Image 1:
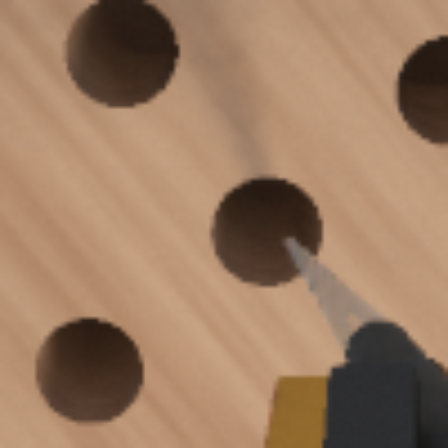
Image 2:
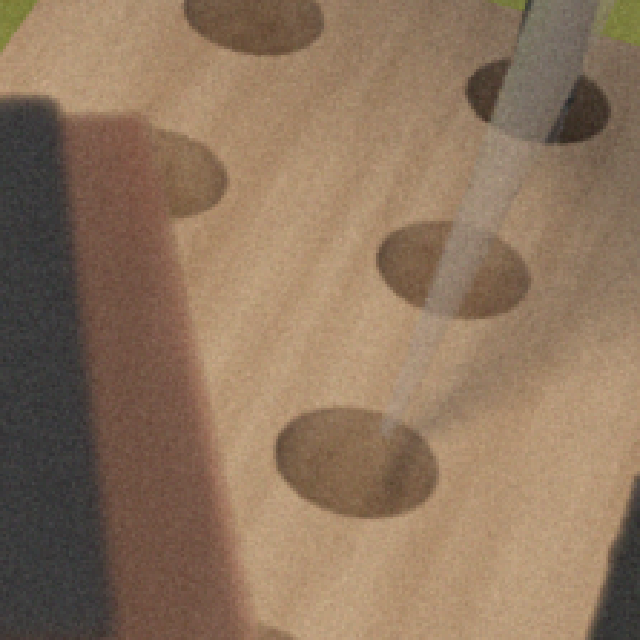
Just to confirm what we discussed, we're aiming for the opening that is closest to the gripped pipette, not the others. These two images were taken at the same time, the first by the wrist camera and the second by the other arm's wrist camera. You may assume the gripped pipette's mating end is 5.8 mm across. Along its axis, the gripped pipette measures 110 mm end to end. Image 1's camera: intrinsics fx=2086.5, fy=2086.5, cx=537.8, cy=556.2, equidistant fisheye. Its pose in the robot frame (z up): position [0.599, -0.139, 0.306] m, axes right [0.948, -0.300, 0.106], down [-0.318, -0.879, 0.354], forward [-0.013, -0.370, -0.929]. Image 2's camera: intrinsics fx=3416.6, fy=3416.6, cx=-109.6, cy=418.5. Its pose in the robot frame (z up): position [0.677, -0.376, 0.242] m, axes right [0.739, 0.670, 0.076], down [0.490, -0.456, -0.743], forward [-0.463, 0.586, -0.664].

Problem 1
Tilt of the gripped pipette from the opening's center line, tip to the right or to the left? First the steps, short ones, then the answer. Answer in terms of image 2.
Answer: Tip at x=386, y=432
30 mm back along its center line: x=497, y=176
If it were straight, that would be at x=455, y=135
The difference has a component of 49.7 px to the right
At about 13.56 px/mm, that's 49.7 / 13.56 = 3.7 mm
Its back end leans asin(3.7 / 30) = 7° that way, so its tip points to the left
Final answer: left
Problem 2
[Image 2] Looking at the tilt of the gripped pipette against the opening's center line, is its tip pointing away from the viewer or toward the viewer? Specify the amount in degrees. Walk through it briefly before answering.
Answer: Tip at x=386, y=432
30 mm back along its center line: x=497, y=176
If it were straight, that would be at x=455, y=135
The difference has a component of 26.2 px toward the viewer
At about 7.88 px/mm, that's 26.2 / 7.88 = 3.3 mm
Its back end leans asin(3.3 / 30) = 6° that way, so its tip points away from the viewer
Final answer: away, 6°
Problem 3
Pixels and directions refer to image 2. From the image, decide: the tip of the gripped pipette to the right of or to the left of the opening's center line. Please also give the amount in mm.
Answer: right, 1.9 mm
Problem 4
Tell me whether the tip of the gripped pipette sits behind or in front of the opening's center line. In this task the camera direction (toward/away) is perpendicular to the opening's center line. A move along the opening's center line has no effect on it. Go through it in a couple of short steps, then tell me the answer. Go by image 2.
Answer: Tip at x=386, y=432, opening at x=356, y=461
Gap along the axis ≈ 5.6 mm
Pushed straight in, it lands at x=374, y=482
Its miss has a component of 16.4 px toward the viewer
Scale that way ≈ 8.03 px/mm
Offset = 16.4 / 8.03 = 2.0 mm
Final answer: in front
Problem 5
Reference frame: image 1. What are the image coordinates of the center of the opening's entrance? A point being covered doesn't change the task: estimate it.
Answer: x=267, y=232
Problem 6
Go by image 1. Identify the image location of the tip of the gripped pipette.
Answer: x=289, y=241
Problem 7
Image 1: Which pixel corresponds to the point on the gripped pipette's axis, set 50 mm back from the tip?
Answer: x=369, y=341
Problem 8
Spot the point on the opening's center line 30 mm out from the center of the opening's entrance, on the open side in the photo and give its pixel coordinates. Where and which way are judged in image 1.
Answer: x=261, y=288
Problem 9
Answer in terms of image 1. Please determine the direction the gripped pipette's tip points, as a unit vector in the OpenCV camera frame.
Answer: [-0.27, -0.33, 0.90]
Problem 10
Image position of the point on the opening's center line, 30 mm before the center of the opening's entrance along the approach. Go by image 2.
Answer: x=421, y=173
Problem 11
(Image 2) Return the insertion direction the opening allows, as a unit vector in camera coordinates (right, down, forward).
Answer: [-0.08, 0.74, 0.66]
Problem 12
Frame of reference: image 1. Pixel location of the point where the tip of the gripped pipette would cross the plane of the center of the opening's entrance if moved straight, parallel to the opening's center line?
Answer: x=289, y=232
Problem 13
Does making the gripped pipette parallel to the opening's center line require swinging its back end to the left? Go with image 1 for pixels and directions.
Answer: yes
